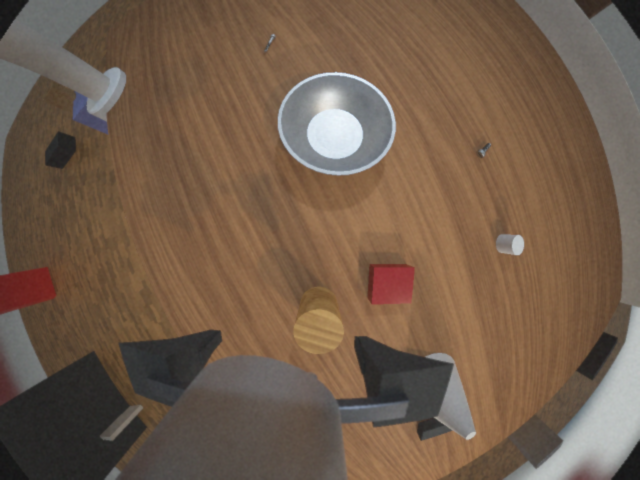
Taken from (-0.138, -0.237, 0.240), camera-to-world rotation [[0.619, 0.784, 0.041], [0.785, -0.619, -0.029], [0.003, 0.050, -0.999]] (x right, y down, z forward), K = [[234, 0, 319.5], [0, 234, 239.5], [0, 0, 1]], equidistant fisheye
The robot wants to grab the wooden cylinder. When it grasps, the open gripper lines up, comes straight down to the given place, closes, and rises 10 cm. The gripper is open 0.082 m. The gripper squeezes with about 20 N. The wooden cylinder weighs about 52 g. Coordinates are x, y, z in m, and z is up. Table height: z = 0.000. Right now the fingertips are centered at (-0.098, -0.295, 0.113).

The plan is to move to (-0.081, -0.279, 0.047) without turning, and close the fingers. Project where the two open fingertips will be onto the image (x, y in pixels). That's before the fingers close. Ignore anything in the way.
(275, 309) and (369, 309)

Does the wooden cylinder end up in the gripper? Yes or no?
Yes
